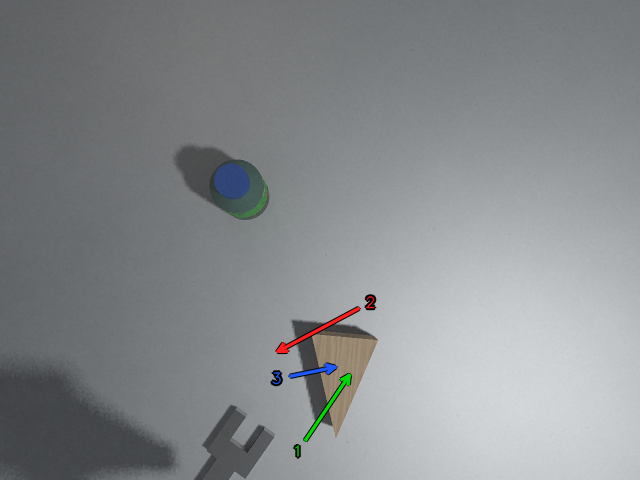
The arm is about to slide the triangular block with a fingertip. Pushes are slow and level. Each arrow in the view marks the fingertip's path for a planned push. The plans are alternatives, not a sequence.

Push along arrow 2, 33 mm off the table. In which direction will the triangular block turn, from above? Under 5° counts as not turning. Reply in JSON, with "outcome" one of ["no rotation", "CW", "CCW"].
{"outcome": "CCW"}

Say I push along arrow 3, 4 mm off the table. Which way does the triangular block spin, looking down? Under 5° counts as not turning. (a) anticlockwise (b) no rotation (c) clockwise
b

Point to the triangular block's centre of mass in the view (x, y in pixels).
(341, 367)
